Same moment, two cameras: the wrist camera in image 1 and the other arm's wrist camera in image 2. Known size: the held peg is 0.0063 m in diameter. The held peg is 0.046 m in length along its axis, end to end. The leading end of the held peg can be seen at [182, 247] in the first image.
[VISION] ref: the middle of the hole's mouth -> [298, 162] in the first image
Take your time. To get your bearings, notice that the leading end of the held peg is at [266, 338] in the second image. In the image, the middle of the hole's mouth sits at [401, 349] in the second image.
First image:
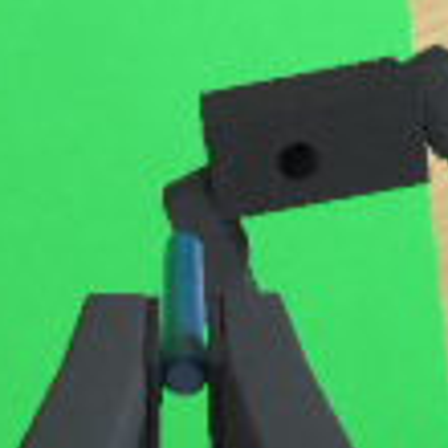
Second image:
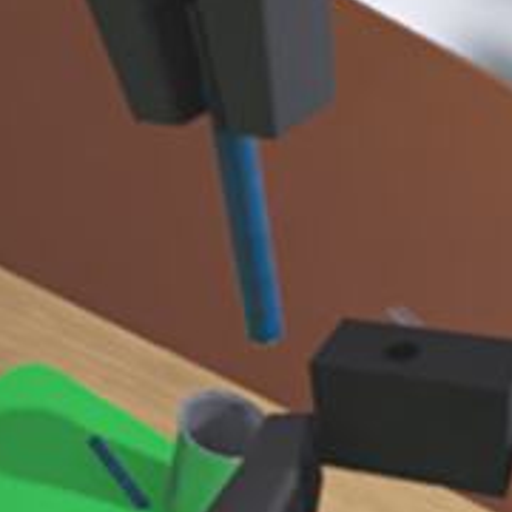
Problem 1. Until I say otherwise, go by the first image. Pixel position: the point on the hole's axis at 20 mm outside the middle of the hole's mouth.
[311, 202]
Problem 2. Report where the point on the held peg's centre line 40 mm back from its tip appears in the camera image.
[184, 357]
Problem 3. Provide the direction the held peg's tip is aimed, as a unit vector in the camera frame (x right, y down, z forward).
[-0.01, -0.40, 0.92]
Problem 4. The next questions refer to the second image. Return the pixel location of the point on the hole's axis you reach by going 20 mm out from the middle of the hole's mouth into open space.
[396, 245]
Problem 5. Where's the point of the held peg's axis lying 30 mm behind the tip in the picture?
[238, 167]
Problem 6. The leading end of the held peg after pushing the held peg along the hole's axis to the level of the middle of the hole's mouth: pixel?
[269, 361]
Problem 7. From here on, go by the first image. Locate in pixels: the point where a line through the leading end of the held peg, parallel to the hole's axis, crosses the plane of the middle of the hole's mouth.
[182, 237]
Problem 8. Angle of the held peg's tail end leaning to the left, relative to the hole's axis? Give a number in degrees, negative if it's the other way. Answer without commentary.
0
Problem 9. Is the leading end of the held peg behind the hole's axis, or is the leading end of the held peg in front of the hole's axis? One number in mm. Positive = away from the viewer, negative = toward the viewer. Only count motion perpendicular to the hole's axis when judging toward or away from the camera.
10.1
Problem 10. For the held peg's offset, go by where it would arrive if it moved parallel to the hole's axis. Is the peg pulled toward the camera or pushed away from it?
pushed
